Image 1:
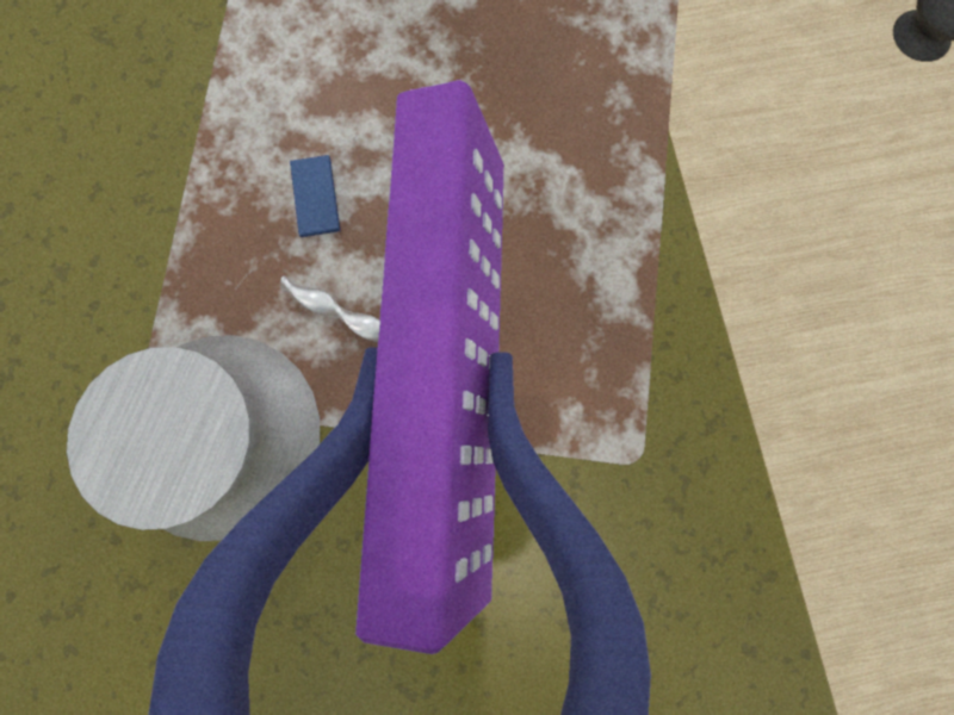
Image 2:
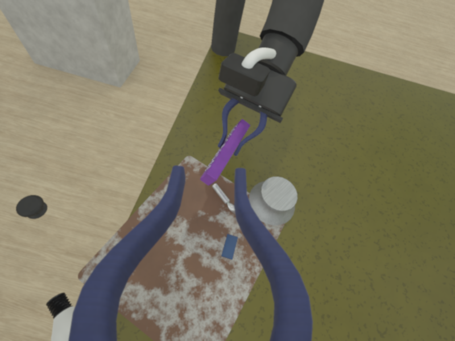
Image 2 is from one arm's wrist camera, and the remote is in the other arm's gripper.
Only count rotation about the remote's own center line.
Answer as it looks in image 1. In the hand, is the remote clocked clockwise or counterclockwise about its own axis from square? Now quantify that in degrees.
counterclockwise, 18°
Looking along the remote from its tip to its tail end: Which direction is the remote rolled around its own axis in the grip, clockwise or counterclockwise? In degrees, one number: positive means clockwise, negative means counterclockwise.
+18
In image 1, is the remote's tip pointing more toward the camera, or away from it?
away
